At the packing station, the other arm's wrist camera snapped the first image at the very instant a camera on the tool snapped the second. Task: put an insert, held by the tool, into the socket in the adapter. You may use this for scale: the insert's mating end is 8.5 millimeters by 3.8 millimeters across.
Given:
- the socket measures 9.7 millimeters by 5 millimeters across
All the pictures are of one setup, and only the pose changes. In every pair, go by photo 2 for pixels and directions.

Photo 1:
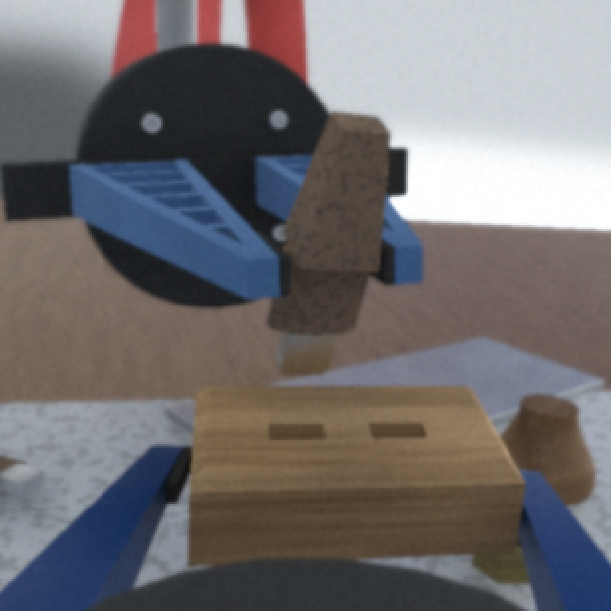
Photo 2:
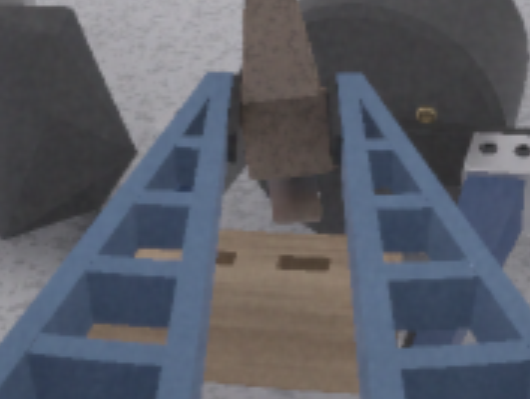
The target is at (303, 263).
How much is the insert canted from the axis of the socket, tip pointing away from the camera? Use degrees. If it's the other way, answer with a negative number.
-12
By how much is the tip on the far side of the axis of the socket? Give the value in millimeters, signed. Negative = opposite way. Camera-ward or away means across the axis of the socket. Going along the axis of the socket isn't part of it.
-2
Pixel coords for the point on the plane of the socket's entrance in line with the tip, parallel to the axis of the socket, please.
(300, 270)
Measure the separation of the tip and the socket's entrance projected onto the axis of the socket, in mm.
11 mm

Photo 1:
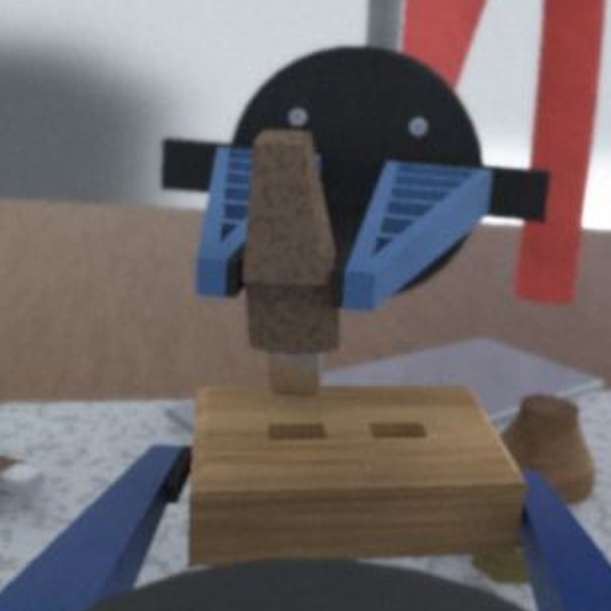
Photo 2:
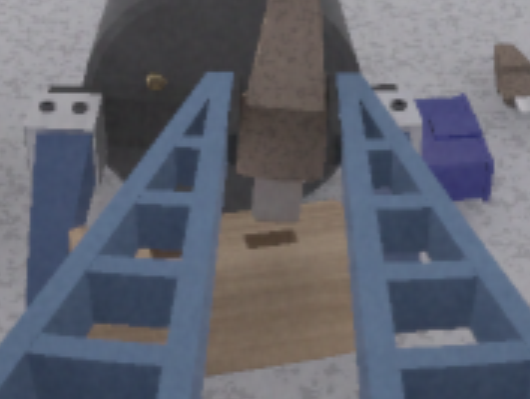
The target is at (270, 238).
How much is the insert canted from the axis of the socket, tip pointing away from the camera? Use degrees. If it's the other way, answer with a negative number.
-7
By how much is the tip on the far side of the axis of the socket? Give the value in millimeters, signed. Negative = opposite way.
-3
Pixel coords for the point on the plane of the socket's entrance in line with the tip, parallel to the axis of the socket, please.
(275, 247)
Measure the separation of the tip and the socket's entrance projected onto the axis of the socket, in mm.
6 mm

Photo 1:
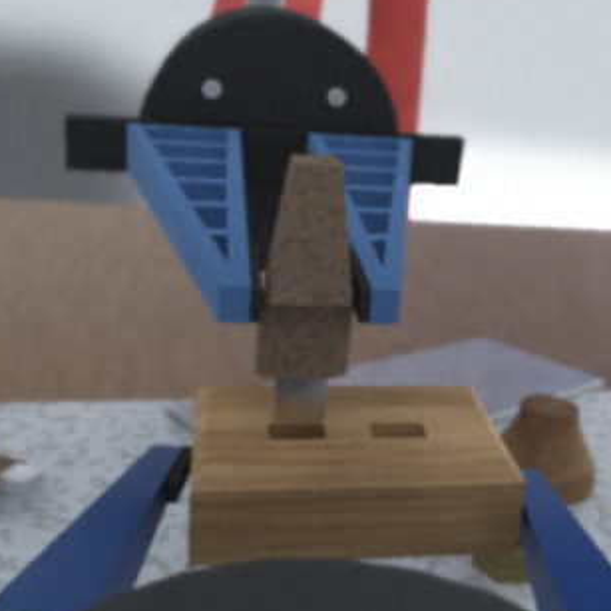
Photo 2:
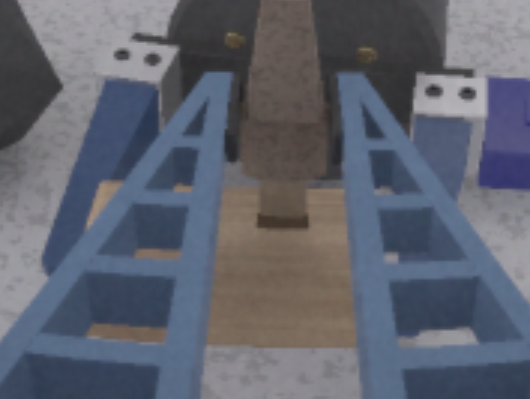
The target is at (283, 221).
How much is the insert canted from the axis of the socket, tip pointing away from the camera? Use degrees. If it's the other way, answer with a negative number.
0
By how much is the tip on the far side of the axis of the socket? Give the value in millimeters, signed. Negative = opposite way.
0
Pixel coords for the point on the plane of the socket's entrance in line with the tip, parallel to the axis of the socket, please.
(283, 221)
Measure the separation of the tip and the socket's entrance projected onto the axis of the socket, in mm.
2 mm

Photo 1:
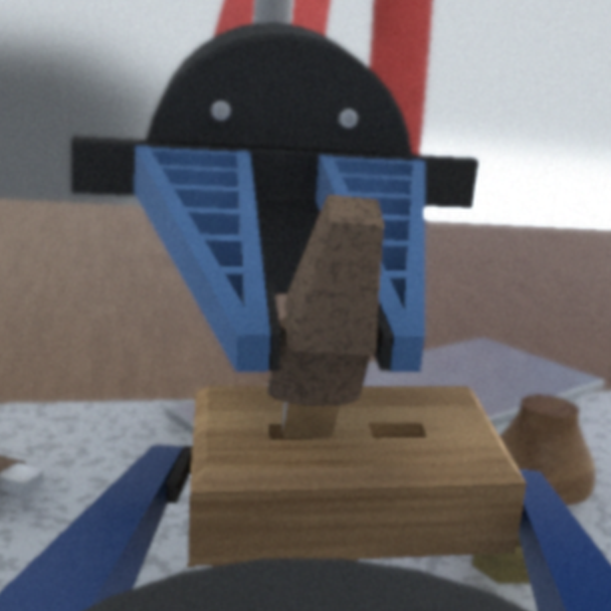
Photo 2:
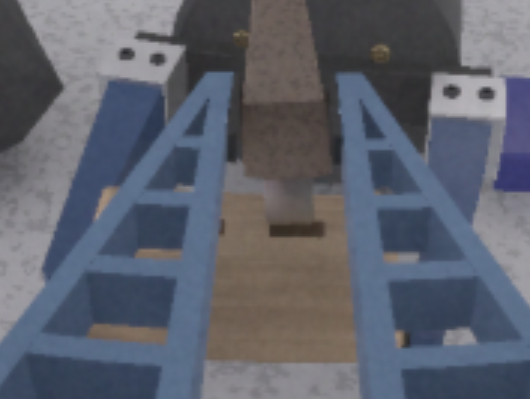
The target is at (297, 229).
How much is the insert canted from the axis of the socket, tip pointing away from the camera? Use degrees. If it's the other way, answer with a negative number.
-17
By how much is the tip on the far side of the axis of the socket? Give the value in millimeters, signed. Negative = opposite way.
1
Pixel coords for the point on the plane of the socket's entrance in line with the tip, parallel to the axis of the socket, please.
(290, 224)
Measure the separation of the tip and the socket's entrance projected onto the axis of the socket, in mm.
1 mm

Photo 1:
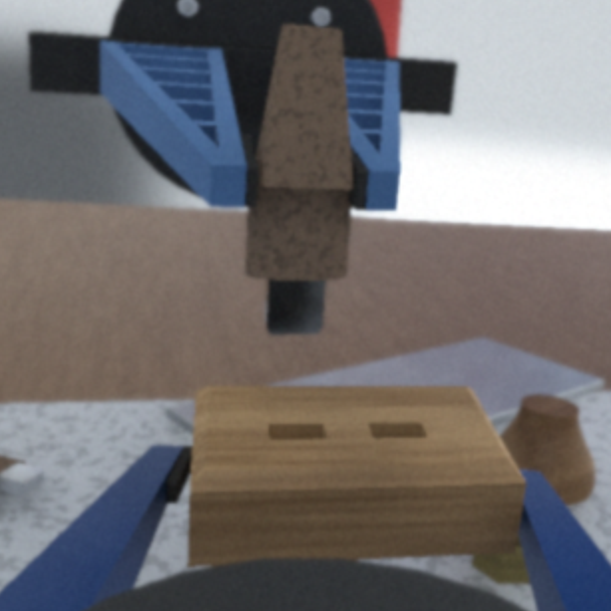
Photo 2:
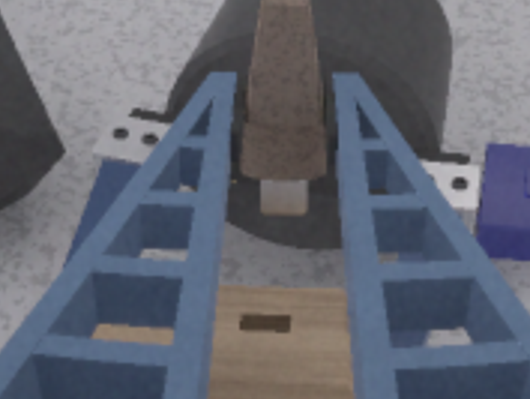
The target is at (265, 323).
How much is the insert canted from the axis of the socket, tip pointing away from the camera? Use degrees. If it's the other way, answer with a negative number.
2
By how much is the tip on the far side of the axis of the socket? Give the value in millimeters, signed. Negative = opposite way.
8
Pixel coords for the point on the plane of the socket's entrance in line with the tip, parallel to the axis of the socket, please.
(282, 295)
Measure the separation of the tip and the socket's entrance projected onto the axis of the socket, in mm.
23 mm
